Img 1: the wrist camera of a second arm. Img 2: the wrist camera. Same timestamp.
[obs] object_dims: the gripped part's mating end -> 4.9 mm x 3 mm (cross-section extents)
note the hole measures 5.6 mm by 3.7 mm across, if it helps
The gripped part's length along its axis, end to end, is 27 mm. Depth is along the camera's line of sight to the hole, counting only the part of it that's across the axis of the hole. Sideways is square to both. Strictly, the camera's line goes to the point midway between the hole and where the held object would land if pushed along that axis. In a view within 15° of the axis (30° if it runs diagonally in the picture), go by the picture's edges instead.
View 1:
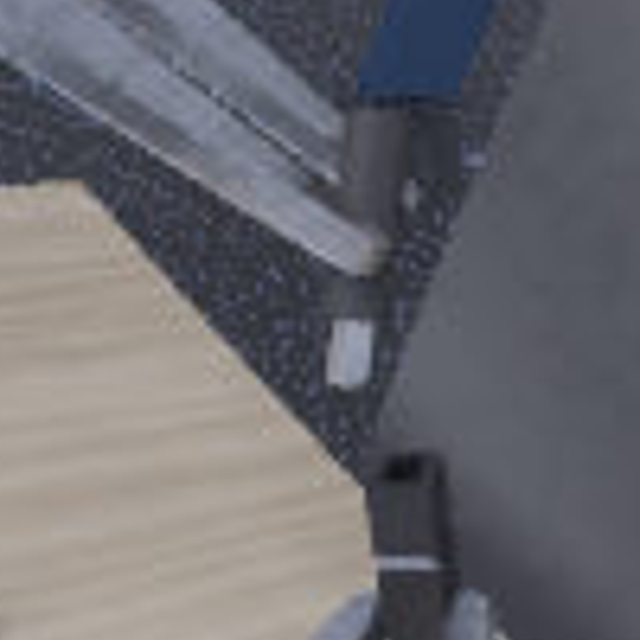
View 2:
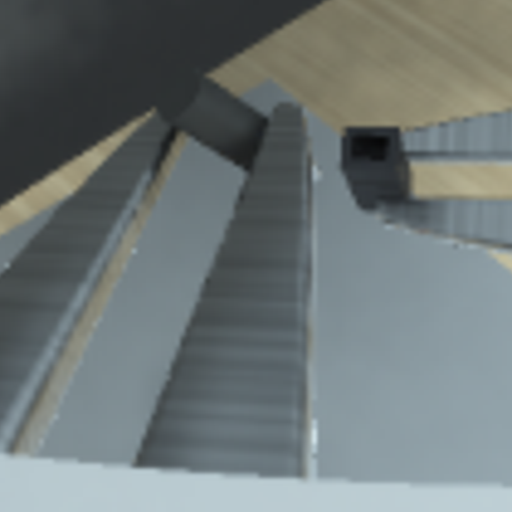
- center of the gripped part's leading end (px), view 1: x=347, y=385
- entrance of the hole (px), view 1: x=404, y=469
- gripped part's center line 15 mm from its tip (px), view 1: x=364, y=234
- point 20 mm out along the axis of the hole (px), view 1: x=381, y=271
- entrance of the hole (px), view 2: x=369, y=147
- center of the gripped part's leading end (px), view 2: x=309, y=178
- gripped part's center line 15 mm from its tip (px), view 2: x=240, y=133
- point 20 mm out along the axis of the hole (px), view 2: x=350, y=96
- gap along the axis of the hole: 5.6 mm
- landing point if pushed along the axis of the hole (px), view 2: x=315, y=190
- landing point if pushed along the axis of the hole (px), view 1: x=354, y=436
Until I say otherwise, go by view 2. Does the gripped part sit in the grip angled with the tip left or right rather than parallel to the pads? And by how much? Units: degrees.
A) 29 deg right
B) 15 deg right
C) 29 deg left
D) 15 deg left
A
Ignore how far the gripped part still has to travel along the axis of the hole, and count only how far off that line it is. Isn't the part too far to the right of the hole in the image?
No
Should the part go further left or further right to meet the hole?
right
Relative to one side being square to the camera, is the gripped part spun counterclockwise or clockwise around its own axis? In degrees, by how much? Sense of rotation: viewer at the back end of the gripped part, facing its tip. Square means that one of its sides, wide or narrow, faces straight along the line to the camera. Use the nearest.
Unclear from this view: somewhere between 34 deg clockwise and 2 deg counterclockwise. A closer look or another angle would help.
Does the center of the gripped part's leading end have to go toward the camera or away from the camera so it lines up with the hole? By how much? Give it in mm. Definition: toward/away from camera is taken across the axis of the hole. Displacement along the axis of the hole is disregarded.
away, 2.6 mm
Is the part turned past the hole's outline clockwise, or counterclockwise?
counterclockwise
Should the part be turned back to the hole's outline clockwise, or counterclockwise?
clockwise
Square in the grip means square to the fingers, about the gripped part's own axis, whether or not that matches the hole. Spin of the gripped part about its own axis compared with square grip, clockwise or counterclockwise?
counterclockwise
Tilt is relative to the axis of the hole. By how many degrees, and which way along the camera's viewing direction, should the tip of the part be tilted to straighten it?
20° away from the camera
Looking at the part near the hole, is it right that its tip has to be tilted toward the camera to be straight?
No
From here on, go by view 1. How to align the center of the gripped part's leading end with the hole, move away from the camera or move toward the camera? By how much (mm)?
toward, 8.8 mm
